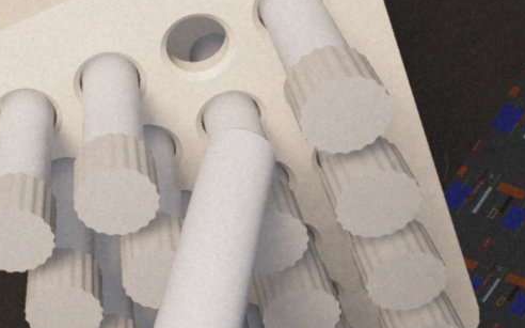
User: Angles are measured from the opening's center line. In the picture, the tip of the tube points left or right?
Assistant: right

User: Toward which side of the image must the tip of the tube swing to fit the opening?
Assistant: Left

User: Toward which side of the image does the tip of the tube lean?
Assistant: Right

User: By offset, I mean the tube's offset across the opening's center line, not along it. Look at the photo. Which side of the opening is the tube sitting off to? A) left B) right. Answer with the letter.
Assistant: B

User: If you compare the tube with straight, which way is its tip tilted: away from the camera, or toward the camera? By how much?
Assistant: Toward the camera, 6.3 degrees

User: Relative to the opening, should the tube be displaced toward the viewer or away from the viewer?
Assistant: Toward the viewer

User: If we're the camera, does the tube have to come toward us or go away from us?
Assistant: toward us

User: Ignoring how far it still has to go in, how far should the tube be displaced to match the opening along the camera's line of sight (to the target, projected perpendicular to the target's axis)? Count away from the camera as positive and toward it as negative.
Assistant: -1.2 mm
